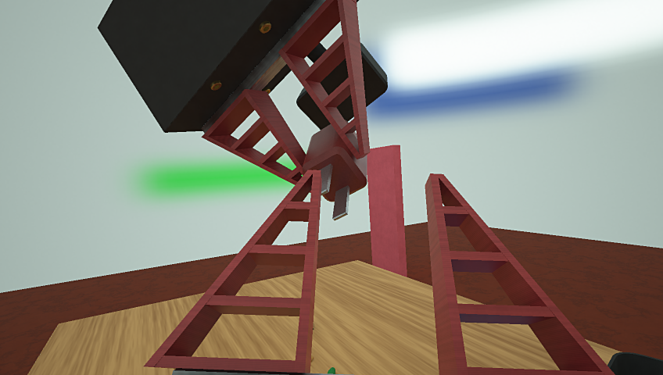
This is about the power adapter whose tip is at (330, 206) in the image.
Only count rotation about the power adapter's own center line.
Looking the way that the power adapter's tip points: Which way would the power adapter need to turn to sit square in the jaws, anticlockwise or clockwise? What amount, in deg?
clockwise, 9 deg
